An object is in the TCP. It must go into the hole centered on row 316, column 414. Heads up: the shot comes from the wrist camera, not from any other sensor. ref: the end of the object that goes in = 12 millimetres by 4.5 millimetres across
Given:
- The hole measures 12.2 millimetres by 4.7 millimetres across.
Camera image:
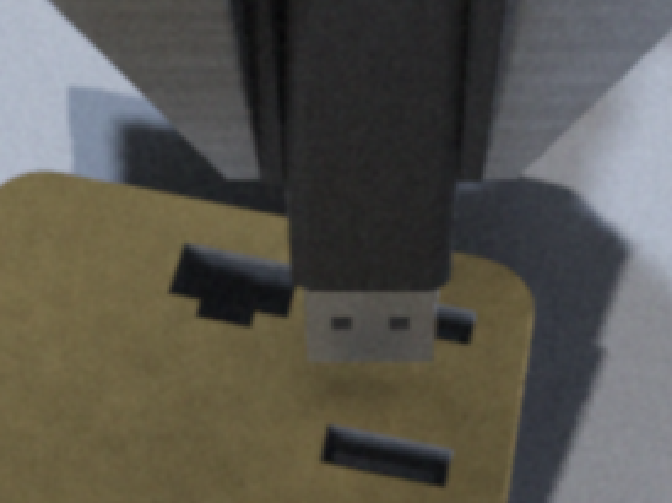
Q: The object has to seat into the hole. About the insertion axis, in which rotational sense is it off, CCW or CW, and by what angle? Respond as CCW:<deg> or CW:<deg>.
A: CCW:10
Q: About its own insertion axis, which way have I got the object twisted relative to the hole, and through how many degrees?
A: Counterclockwise, through 10 degrees.
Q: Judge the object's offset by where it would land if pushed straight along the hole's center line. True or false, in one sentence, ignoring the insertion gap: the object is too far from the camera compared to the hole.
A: False, it is not too far from the camera.
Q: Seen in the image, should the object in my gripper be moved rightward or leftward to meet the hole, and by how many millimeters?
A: Rightward, 3.8 mm
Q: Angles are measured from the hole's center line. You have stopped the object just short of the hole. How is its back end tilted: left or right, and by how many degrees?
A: Left, 6°
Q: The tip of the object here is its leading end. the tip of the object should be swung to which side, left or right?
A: left
